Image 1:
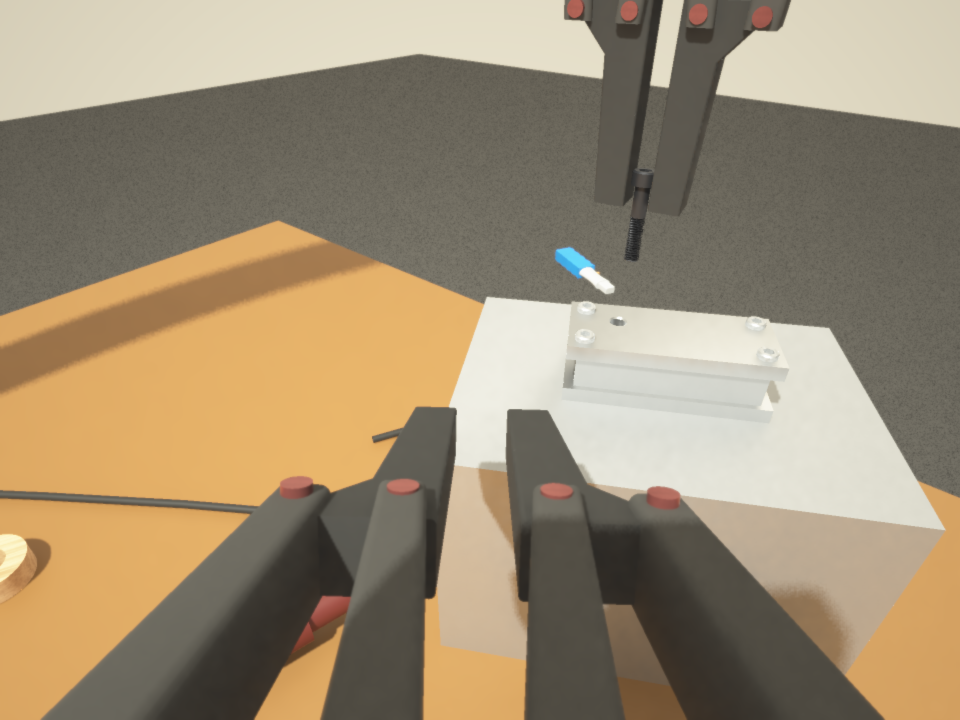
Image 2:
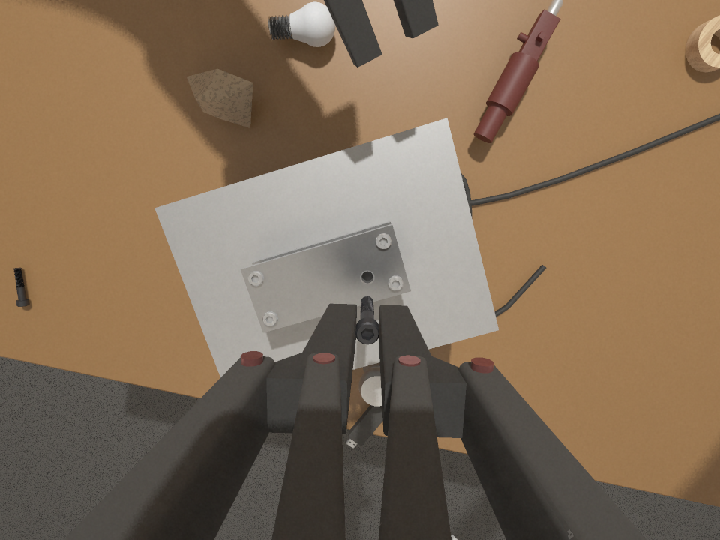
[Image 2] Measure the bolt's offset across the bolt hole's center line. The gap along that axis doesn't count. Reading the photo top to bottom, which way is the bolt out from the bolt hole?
Toward the bottom

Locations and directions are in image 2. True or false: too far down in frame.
True

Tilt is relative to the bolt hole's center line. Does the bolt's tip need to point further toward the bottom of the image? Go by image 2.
Yes

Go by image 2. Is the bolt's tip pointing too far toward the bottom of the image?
No
